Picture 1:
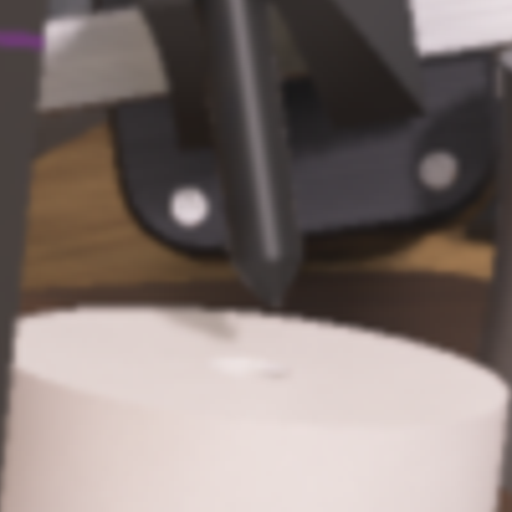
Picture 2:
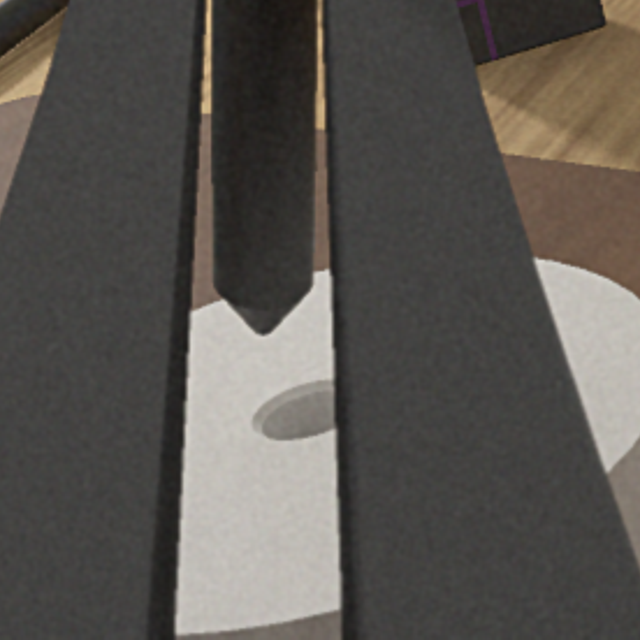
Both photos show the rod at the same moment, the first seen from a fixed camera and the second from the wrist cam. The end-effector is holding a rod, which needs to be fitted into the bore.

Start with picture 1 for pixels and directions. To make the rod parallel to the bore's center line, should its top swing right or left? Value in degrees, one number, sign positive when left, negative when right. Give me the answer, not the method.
-14.0
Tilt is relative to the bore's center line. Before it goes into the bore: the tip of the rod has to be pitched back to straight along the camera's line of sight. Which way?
Away from the lens
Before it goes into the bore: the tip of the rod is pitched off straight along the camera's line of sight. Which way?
Toward the lens
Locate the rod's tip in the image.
(273, 303)
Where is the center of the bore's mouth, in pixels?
(248, 368)
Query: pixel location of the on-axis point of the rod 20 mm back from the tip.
(249, 133)
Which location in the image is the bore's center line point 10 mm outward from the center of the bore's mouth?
(257, 284)
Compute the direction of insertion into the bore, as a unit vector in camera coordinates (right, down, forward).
[-0.08, 0.98, 0.20]
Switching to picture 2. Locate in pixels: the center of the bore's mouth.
(310, 409)
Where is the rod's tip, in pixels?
(263, 329)
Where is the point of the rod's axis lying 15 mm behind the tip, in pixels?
(263, 175)
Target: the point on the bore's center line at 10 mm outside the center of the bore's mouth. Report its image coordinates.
(280, 299)
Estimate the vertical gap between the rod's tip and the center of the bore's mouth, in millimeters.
8
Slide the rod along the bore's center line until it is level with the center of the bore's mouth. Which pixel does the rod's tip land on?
(286, 415)
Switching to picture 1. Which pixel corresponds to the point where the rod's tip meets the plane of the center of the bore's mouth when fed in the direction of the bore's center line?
(266, 370)
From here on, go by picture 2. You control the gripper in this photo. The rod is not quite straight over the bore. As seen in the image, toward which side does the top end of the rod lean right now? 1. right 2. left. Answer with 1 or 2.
1
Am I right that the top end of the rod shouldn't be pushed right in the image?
Yes
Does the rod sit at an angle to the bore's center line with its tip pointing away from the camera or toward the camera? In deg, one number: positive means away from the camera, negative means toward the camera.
+15.2
